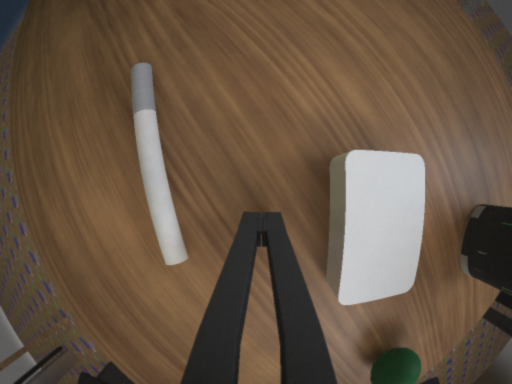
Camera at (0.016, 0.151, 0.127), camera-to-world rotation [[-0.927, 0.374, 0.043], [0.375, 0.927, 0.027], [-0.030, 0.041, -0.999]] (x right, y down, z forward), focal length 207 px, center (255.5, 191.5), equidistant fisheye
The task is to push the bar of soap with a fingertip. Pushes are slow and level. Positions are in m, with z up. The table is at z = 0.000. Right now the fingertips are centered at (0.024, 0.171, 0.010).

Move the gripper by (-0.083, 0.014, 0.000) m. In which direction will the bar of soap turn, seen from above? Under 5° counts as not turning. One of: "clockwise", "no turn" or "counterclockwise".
clockwise

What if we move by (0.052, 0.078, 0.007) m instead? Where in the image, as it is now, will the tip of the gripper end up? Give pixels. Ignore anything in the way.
(233, 347)

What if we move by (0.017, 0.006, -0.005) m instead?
(240, 238)
